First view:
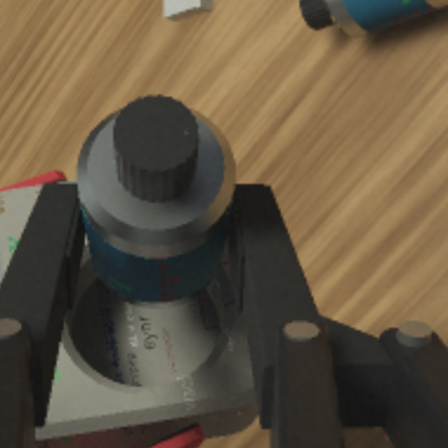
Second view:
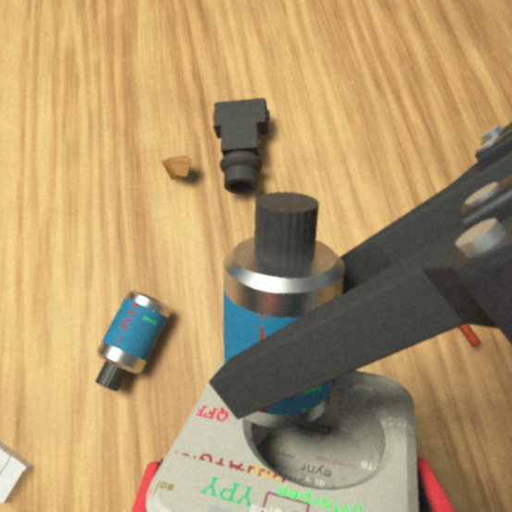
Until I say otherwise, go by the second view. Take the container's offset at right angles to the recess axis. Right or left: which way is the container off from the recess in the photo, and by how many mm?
Left, 10.2 mm

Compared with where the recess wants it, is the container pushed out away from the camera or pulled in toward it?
Pushed out

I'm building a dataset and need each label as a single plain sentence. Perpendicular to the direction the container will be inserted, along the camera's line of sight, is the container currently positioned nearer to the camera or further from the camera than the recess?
It is positioned further from the camera.
